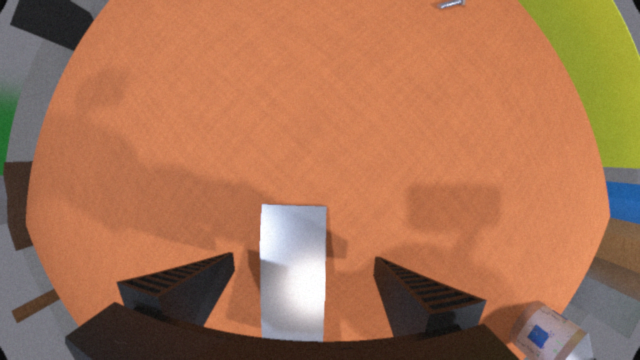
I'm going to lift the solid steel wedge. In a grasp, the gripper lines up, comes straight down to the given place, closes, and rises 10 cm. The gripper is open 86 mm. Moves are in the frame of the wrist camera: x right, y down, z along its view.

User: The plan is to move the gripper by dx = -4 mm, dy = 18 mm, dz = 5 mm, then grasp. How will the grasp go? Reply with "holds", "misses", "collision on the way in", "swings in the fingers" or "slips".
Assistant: holds

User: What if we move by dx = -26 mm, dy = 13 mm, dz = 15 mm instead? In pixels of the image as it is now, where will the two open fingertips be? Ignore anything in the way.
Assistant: (211, 268) and (330, 277)

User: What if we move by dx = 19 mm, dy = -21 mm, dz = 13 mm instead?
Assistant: (266, 227) and (398, 227)

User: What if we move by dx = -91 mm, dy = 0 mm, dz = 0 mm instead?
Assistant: (133, 245) and (227, 263)

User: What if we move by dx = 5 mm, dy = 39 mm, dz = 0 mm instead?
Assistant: (248, 314) and (377, 317)
